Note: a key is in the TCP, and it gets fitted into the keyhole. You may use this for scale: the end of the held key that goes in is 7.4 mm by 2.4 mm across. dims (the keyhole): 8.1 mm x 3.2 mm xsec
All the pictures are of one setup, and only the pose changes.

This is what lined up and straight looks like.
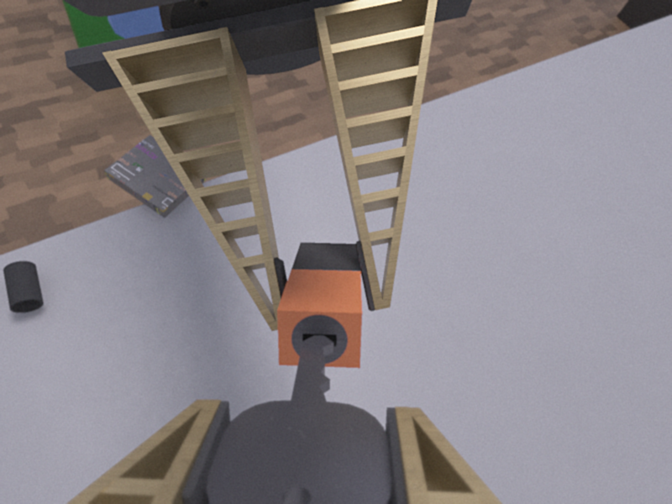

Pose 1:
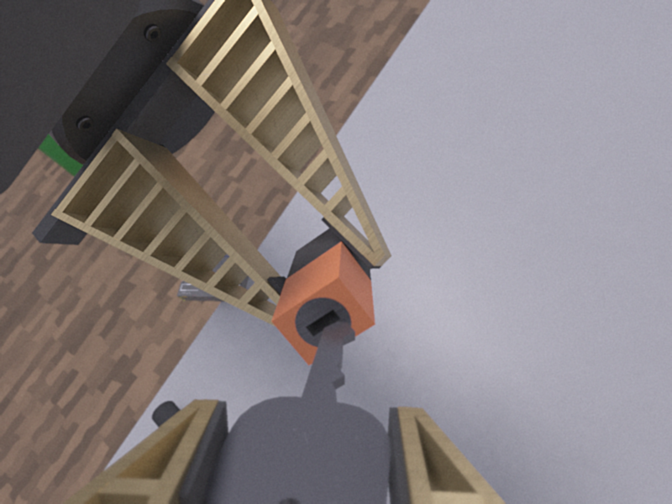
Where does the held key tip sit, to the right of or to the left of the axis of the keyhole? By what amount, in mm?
right, 4.5 mm
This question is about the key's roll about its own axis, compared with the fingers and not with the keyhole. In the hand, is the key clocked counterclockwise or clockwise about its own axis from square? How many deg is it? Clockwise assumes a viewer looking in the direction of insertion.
counterclockwise, 1 deg
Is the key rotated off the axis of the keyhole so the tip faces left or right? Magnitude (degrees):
right, 7 deg
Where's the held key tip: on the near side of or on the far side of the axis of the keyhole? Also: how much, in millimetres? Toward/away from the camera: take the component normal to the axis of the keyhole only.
near side, 0.7 mm
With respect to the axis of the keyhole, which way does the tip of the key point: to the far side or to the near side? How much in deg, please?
near side, 9 deg
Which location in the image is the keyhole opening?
(323, 323)

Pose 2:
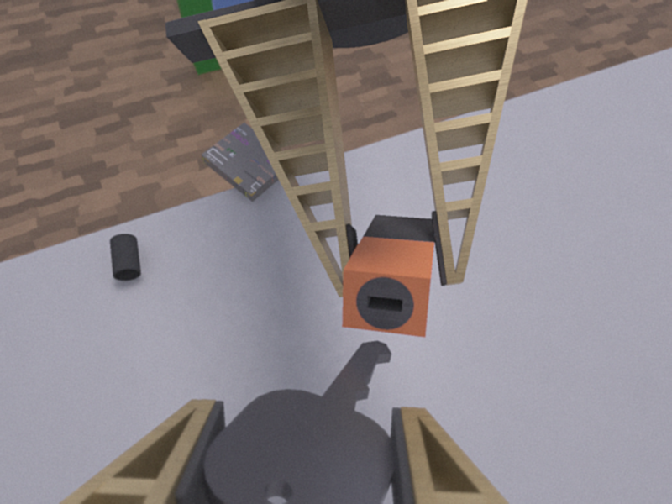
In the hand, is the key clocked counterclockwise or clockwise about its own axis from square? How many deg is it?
clockwise, 8 deg
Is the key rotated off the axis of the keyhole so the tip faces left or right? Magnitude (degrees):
right, 11 deg
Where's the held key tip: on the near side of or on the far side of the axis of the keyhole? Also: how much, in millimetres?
far side, 9.2 mm
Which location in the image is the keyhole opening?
(384, 303)

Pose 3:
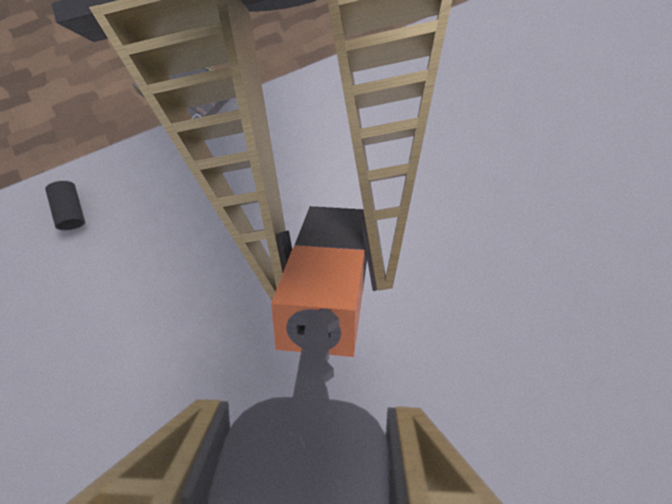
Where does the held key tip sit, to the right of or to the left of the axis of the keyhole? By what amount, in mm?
right, 1.6 mm
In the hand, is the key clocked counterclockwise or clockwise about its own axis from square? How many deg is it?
0 deg
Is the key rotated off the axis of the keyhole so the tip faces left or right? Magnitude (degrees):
left, 4 deg
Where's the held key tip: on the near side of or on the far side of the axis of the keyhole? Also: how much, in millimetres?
near side, 7.5 mm
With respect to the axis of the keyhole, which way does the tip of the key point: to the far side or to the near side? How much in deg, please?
near side, 2 deg
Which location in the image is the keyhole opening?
(313, 331)

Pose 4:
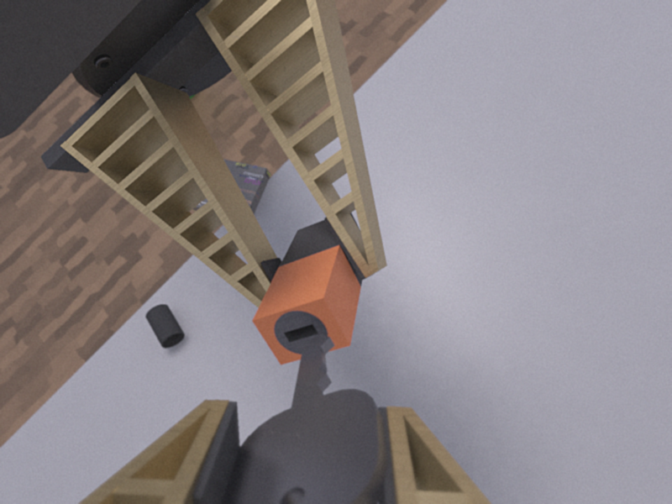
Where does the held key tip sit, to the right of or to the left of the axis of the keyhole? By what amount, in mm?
right, 4.9 mm
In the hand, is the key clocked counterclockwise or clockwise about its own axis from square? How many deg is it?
counterclockwise, 27 deg
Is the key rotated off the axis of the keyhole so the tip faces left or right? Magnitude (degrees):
left, 4 deg
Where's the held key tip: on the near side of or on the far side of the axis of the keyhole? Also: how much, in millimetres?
near side, 1.7 mm
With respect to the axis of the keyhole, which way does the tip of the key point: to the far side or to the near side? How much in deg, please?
far side, 11 deg
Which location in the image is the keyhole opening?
(300, 333)

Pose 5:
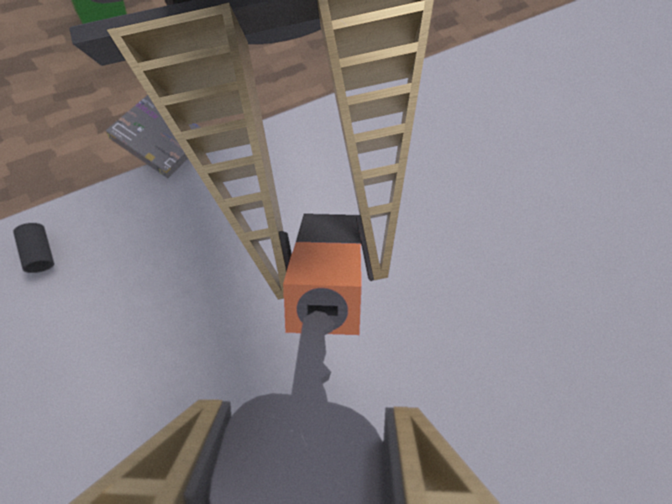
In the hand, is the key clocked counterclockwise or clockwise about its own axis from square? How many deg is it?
clockwise, 13 deg
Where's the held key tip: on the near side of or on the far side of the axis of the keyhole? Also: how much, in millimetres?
near side, 5.8 mm
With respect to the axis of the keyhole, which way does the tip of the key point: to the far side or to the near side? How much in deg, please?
near side, 7 deg
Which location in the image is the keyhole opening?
(322, 310)
